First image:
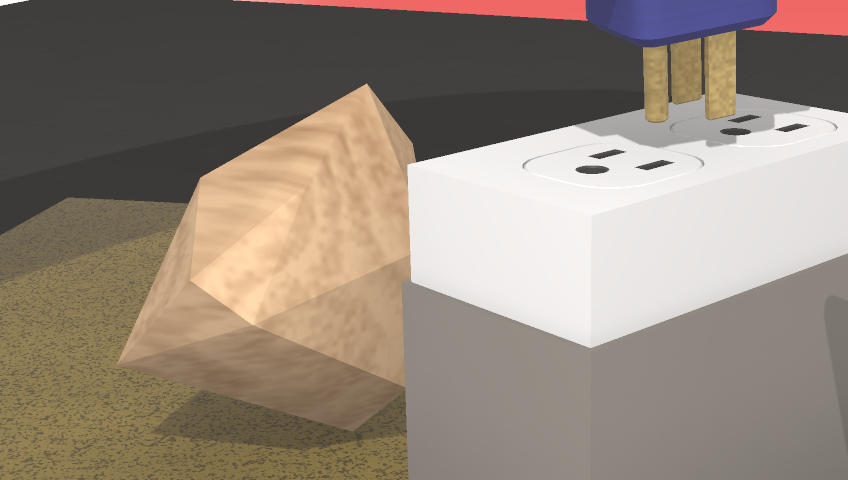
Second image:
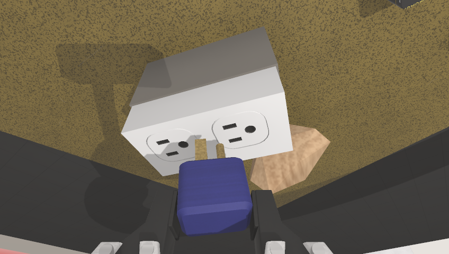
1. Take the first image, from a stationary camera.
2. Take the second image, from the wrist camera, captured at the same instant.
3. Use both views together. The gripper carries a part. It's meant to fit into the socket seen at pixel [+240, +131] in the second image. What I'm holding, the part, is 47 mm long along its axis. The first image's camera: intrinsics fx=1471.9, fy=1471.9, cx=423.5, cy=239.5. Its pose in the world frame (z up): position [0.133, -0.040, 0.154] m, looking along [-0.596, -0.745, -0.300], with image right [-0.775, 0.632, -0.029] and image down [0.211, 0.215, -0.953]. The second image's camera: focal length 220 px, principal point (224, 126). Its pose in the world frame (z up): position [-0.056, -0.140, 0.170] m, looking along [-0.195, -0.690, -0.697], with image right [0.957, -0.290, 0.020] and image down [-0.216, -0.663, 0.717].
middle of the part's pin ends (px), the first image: (681, 114)
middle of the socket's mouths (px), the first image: (613, 164)
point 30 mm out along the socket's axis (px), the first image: (614, 12)
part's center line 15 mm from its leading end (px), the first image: (680, 43)
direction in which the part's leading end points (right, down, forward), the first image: [0.09, 0.92, 0.39]
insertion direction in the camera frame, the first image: [0.03, 0.95, 0.30]
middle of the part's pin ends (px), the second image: (209, 146)
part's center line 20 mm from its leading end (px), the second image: (212, 173)
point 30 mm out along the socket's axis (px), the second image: (244, 174)
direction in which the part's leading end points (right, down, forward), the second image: [-0.11, -0.67, 0.74]
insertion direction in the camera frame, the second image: [-0.02, -0.72, 0.70]
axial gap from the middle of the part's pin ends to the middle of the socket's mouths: 0.0070 m
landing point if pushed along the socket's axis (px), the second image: (210, 137)
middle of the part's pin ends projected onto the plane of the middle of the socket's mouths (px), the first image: (681, 147)

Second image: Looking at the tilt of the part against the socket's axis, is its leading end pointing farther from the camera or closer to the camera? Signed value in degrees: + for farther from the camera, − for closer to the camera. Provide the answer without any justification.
4

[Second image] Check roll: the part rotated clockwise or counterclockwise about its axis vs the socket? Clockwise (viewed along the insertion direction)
clockwise

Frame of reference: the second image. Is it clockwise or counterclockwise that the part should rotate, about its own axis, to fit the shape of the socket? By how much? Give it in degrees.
18° counterclockwise

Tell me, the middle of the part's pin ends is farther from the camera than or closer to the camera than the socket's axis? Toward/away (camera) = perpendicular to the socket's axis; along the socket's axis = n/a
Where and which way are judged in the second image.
farther

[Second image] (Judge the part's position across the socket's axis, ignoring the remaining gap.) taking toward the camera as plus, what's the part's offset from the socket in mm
-4.5 mm

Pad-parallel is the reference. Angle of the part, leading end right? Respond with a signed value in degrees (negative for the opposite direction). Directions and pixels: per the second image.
-6

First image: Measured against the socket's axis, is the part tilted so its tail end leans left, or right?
left

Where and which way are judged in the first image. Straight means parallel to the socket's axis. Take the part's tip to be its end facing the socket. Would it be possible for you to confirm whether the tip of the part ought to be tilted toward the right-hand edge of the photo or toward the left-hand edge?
It ought to be tilted toward the left-hand edge.
